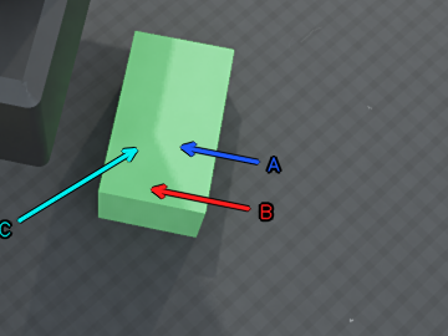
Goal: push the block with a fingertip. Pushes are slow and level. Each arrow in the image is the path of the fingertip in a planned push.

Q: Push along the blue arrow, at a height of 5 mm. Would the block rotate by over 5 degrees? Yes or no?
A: No
